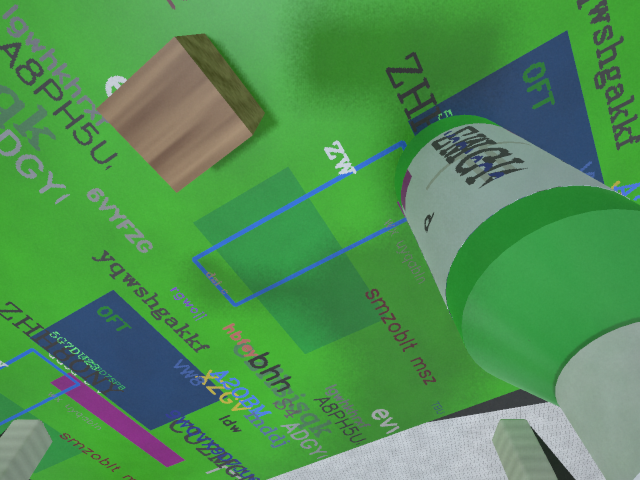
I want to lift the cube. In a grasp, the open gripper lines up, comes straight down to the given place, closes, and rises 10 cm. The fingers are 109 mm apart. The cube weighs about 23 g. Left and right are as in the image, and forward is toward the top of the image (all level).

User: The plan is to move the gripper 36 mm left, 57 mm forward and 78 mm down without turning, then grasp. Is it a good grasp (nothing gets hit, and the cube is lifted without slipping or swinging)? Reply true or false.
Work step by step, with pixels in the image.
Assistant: Open fingertips: (22, 120) and (338, 123)
Their height above the table: 19 mm
Way in: clear.
The fingers overlap it by 15 mm from their tips.
Width at the pads: 43 mm
Once gripped, the pads press on it about 10° from head-on.
Weight: about 23 g
Center of mass: (191, 111), 4 mm horizontally from the middle of where it's gripped
The pads can hold that.
Answer: true

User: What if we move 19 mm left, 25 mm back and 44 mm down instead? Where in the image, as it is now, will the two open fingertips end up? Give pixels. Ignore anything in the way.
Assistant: (90, 365) and (382, 365)

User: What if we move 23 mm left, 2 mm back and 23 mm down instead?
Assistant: (18, 363) and (386, 363)

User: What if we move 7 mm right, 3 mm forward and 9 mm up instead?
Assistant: (51, 456) and (544, 454)

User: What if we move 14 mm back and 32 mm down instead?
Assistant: (119, 368) and (446, 368)
